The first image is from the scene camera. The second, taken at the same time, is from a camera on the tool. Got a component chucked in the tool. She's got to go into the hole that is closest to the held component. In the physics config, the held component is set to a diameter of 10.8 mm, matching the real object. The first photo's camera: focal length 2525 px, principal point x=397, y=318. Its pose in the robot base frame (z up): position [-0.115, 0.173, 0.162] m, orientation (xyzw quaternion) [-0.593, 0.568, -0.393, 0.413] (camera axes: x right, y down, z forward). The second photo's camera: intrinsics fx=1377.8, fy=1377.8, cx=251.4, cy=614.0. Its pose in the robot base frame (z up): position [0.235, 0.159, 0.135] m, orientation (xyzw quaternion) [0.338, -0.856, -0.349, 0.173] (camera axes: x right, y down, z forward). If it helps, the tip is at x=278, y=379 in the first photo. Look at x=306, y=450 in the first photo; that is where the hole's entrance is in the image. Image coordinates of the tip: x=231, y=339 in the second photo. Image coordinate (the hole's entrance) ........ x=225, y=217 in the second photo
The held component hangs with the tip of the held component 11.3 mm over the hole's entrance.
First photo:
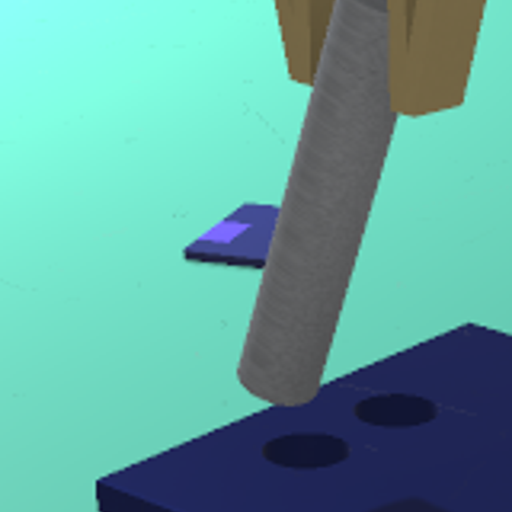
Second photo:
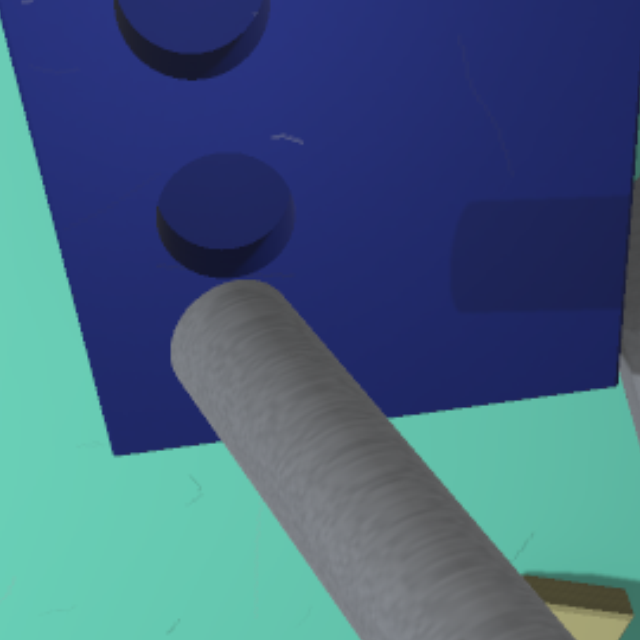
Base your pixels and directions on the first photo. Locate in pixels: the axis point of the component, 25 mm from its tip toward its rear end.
x=321, y=222
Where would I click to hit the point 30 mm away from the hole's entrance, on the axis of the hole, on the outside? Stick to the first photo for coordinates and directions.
x=303, y=234
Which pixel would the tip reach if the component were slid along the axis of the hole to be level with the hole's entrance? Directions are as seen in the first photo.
x=279, y=459
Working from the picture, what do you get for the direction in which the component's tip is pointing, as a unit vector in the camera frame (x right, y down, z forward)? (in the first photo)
[-0.24, 0.79, 0.56]
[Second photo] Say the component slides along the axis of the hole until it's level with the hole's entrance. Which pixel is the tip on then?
x=225, y=264
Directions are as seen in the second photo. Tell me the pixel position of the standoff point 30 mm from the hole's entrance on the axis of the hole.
x=246, y=439
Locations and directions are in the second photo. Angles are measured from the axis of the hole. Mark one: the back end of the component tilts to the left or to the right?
right
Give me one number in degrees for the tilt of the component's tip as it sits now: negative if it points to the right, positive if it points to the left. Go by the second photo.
+21°
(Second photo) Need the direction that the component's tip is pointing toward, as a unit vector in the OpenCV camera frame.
[-0.41, -0.65, 0.65]
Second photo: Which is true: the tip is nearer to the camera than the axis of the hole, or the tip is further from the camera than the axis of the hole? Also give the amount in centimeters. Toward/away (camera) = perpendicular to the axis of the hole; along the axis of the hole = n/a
0.5 cm further
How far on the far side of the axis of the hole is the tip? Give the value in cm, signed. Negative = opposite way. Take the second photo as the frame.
0.5
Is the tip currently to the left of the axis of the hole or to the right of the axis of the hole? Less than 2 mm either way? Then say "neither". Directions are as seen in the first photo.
left
